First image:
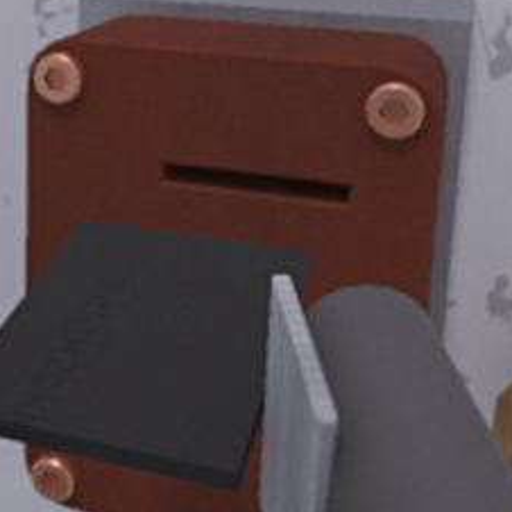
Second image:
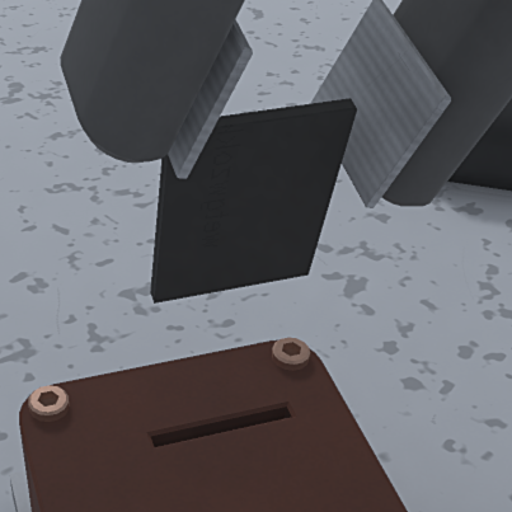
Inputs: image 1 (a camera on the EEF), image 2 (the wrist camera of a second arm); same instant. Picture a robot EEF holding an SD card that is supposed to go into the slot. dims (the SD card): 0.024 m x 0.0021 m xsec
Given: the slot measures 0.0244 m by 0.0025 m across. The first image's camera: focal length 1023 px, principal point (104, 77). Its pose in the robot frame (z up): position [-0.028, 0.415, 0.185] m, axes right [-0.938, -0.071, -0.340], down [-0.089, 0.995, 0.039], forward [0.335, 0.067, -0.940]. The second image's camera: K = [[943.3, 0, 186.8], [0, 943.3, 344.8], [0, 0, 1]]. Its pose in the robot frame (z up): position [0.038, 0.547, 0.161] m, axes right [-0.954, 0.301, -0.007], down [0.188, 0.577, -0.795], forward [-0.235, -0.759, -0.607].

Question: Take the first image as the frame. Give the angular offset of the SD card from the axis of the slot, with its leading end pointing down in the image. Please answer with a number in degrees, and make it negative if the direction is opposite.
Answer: -10
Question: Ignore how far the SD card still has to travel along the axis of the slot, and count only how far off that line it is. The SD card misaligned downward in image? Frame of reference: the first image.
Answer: No
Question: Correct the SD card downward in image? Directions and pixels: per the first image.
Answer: Yes
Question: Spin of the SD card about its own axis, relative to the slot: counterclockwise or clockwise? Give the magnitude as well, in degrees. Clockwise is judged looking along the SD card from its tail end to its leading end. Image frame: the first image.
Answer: 0°
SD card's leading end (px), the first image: (194, 242)
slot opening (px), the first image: (252, 184)
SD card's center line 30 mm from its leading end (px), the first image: (90, 430)
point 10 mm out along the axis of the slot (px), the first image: (235, 206)
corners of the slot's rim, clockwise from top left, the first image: (163, 163), (349, 186), (348, 205), (162, 181)
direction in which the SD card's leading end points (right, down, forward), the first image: [0.34, -0.34, 0.88]
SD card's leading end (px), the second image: (230, 284)
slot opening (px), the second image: (222, 424)
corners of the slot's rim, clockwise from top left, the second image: (150, 434), (287, 404), (292, 414), (154, 445)
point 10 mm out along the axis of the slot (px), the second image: (226, 384)
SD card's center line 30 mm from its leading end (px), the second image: (260, 127)
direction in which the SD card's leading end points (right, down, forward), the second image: [-0.09, 0.58, 0.81]
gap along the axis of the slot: 29.3 mm
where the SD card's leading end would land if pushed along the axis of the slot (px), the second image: (218, 414)
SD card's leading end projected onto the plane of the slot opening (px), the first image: (254, 168)
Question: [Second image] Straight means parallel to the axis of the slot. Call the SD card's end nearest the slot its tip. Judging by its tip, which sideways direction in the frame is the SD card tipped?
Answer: Left
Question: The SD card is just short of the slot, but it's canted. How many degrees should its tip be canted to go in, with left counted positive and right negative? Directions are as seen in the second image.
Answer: -4°
